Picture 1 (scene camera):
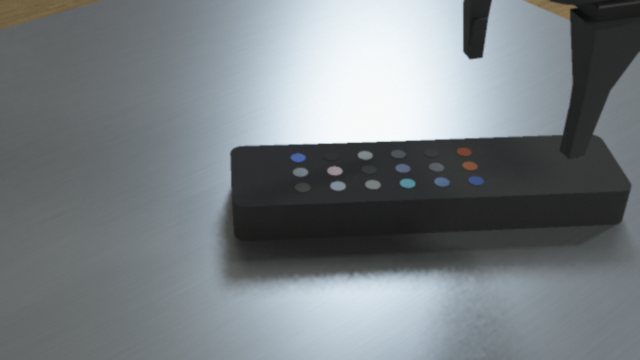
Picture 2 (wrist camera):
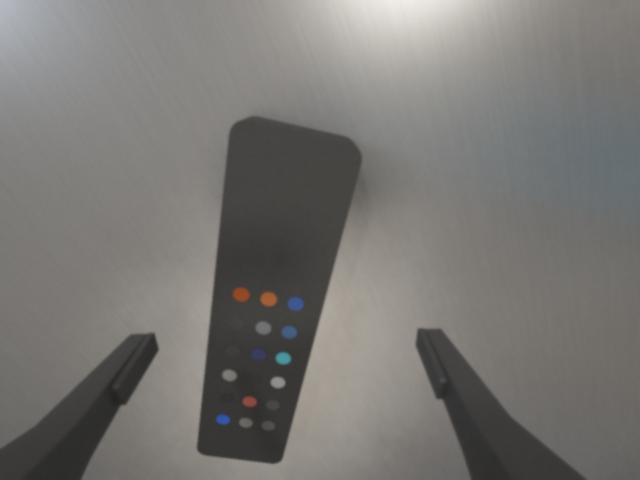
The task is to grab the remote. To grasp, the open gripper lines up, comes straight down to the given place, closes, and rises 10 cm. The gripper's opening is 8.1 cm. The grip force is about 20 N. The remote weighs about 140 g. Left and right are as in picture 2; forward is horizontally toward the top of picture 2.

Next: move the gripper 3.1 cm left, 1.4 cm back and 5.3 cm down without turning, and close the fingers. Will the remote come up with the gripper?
No

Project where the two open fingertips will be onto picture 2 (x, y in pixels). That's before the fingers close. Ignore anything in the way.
(145, 287) and (316, 284)

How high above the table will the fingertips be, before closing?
0.6 cm
